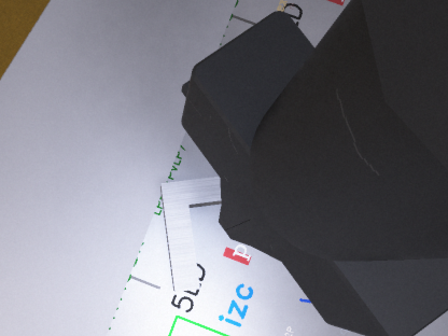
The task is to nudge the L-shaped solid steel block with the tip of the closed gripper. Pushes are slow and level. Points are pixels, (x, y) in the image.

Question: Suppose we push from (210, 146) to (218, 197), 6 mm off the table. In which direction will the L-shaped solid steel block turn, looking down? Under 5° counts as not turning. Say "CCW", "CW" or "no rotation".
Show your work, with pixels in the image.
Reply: In the image, it goes mostly down.
The center of mass is at (199, 216).
The push's line passes right of the center of mass.
Pushing down, right of the center of mass, turns it clockwise.
Answer: CW
